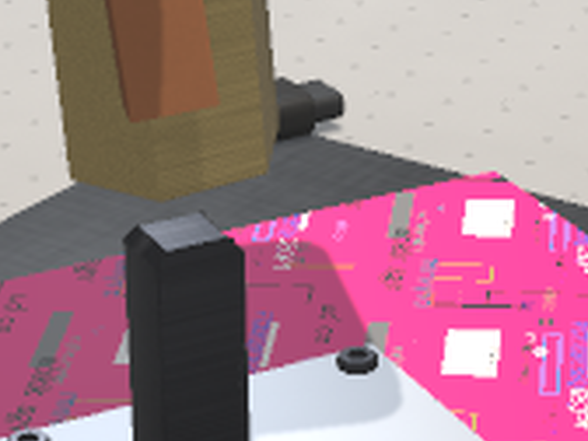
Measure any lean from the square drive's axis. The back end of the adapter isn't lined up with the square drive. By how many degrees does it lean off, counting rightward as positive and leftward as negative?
-4°
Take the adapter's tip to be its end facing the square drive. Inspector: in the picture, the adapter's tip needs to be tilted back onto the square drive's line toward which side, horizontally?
Left
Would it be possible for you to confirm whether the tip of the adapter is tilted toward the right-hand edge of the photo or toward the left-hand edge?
It is tilted toward the right-hand edge.
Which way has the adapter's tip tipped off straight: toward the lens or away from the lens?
Away from the lens, by 2°.
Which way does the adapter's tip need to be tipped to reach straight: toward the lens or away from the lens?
Toward the lens, by 2°.
